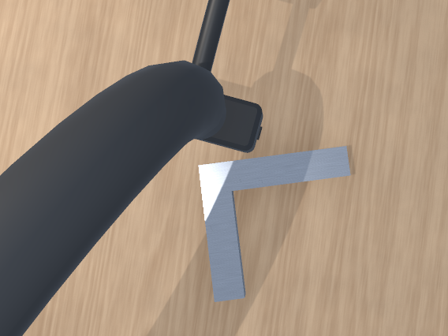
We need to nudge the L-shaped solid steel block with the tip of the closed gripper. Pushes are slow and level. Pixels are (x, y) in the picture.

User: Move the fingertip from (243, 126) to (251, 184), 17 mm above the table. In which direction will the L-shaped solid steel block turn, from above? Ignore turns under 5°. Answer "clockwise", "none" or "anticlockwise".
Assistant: none
